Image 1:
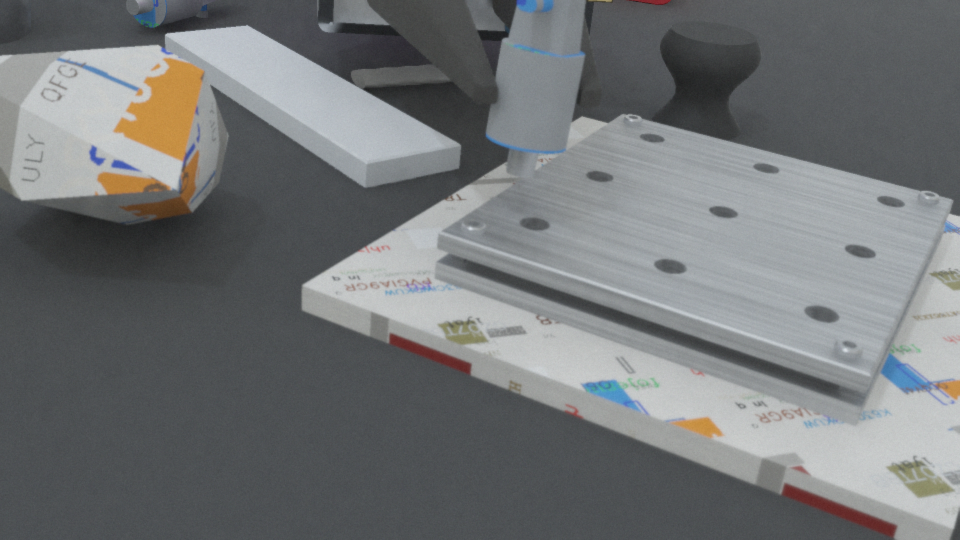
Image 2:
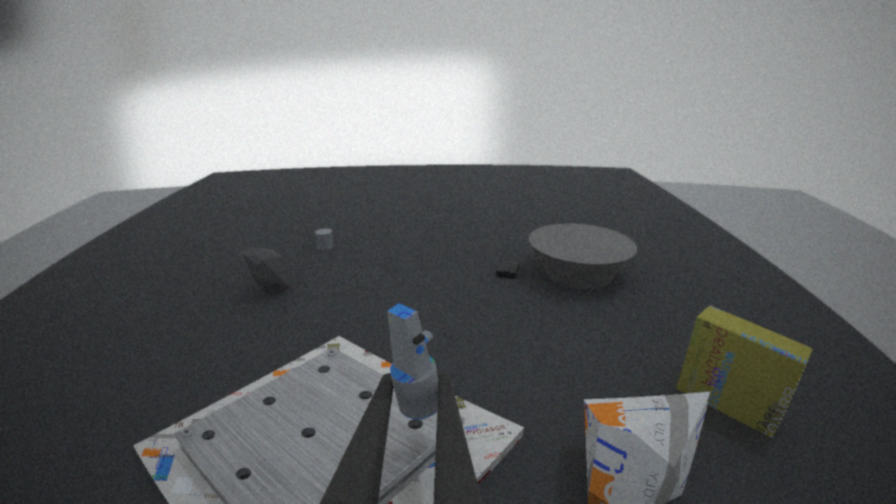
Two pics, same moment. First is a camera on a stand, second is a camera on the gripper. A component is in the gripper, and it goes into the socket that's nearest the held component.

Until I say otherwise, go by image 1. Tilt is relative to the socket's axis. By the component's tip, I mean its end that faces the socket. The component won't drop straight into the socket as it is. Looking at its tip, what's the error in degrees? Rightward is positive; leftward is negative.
-4°
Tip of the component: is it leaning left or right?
Left.
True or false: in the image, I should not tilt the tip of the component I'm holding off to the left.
True
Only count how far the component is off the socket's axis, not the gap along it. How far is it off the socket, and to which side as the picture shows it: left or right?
4.6 mm to the left
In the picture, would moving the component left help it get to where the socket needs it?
No
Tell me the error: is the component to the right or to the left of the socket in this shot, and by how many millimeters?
To the left, 4.6 millimeters
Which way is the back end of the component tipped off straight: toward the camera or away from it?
The back end is tipped away from the camera.
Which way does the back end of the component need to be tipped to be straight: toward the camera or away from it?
The back end needs to be tipped toward the camera.
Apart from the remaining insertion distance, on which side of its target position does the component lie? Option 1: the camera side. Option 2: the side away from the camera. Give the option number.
2
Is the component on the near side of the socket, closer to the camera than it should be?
No
